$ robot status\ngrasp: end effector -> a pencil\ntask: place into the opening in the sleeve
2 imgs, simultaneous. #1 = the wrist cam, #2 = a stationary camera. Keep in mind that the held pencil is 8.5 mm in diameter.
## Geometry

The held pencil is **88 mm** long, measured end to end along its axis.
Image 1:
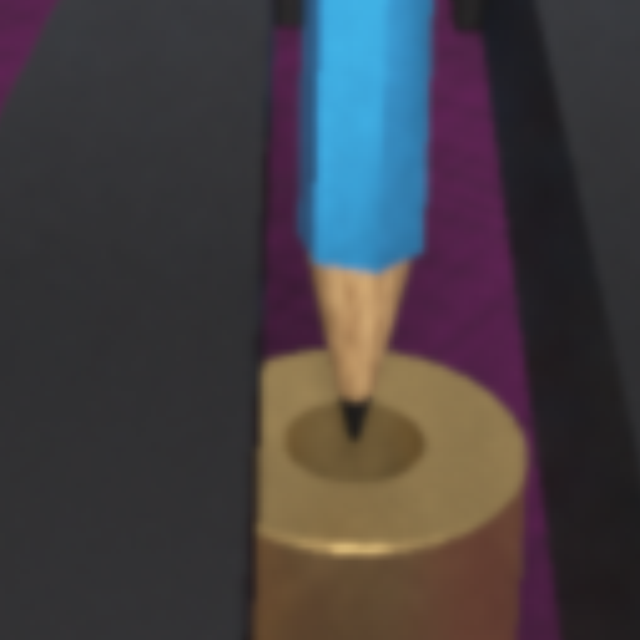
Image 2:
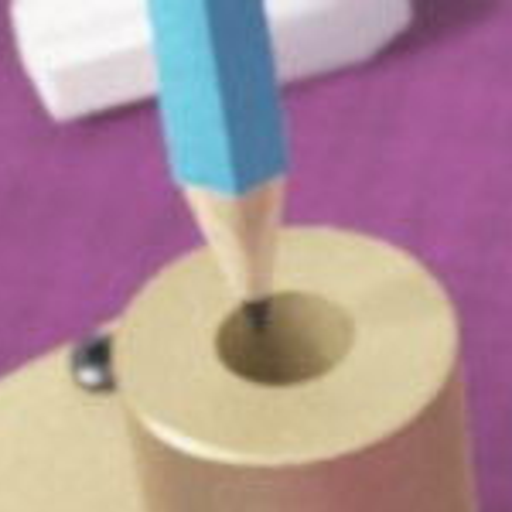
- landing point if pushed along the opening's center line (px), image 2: (262, 344)
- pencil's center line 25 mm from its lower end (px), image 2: (210, 28)
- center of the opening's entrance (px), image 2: (284, 338)
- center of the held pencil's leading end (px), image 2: (259, 329)
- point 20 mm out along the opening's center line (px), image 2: (248, 104)
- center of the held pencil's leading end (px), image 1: (354, 437)
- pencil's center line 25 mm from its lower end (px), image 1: (364, 103)
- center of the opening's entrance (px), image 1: (354, 441)

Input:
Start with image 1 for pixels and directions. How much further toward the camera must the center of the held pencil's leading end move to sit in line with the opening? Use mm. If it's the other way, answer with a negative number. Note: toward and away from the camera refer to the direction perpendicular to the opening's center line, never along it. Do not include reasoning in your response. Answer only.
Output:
-1.6

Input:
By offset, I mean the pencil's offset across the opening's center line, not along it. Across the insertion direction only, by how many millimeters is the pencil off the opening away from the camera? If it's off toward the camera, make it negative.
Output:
-1.6 mm
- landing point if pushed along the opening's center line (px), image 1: (353, 454)
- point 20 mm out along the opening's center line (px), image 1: (362, 180)

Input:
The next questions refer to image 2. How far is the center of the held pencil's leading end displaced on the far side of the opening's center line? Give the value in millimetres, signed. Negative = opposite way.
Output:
-0.3

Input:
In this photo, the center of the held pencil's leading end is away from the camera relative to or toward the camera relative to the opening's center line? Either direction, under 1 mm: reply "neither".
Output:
neither
